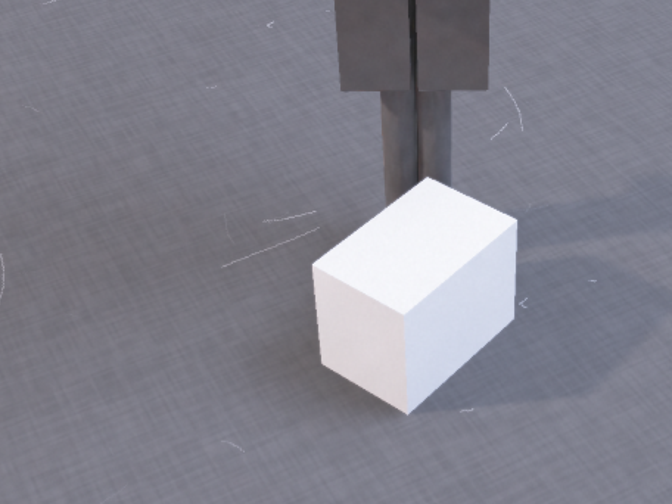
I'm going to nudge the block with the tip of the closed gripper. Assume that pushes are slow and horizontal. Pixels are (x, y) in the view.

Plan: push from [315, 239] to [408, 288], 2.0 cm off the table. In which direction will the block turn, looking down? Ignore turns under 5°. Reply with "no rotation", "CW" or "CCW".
no rotation
